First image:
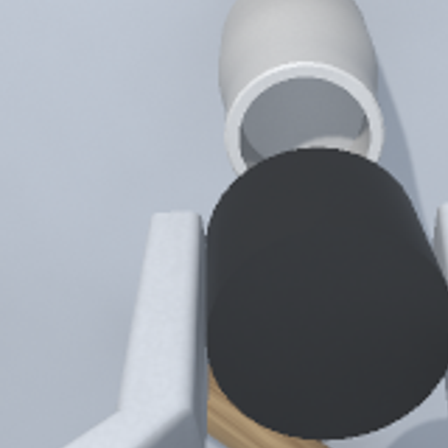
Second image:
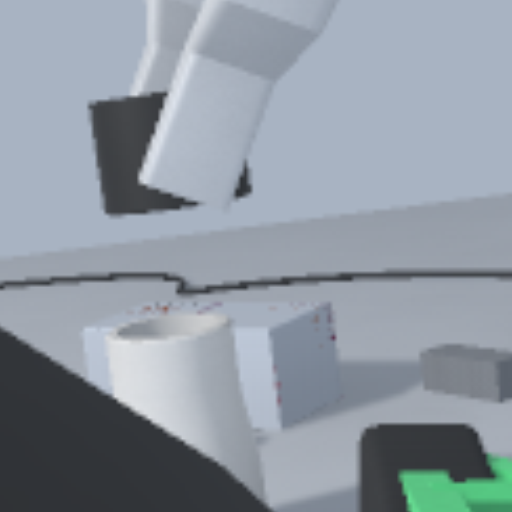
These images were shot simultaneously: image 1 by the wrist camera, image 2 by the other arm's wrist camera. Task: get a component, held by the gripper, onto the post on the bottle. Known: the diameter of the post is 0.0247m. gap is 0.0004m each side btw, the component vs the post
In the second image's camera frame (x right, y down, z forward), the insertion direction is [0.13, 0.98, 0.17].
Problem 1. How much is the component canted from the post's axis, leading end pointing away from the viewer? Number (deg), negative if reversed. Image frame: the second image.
-3

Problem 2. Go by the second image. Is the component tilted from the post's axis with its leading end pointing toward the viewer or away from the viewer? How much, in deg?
3 degrees toward
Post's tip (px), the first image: [304, 138]
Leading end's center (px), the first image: [312, 244]
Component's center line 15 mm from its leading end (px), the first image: [325, 307]
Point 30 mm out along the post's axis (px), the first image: [314, 235]
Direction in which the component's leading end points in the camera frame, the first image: [-0.05, -0.36, 0.93]
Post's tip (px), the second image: [168, 326]
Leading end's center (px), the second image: [178, 203]
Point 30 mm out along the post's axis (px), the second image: [147, 173]
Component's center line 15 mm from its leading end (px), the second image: [167, 125]
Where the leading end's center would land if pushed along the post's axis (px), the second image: [193, 322]
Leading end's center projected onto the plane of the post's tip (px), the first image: [304, 168]

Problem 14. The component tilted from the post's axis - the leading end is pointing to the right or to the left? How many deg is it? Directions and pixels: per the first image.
3 degrees left

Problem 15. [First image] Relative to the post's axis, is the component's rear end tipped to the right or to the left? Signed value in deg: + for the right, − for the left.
3
